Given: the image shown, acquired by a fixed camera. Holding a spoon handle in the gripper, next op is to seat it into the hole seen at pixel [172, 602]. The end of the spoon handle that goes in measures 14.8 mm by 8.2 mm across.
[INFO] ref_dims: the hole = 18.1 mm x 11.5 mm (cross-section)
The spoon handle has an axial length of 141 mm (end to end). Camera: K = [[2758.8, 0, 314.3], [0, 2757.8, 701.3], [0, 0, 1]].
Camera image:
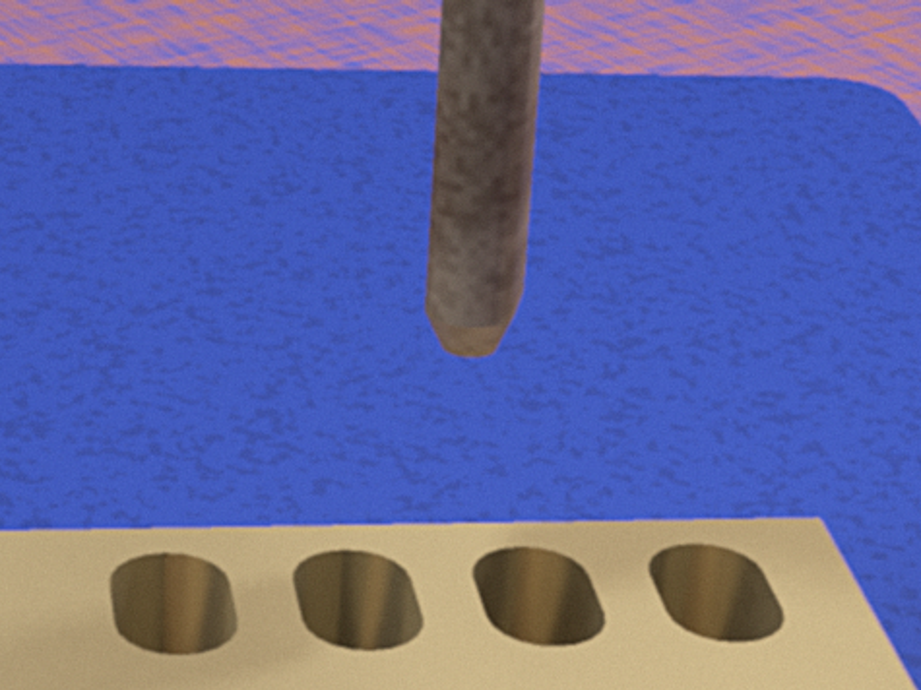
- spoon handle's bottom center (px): [471, 340]
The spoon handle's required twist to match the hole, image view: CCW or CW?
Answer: CCW
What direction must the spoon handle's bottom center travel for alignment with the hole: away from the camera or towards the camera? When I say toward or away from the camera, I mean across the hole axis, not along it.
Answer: towards
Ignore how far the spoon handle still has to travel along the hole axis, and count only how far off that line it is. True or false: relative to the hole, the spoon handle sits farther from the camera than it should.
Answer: True
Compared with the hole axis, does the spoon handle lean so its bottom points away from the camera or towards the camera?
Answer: towards
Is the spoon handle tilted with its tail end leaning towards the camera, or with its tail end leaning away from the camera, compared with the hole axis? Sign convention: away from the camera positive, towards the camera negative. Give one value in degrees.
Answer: 5.6
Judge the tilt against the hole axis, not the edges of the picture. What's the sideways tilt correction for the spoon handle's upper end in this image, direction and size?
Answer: Right, 1.7°
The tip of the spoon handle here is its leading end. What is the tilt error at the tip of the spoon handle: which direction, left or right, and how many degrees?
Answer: Right, 1.7°
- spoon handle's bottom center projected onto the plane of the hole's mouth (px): [448, 568]
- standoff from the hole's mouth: 24.6 mm
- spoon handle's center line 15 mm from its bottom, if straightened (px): [487, 188]
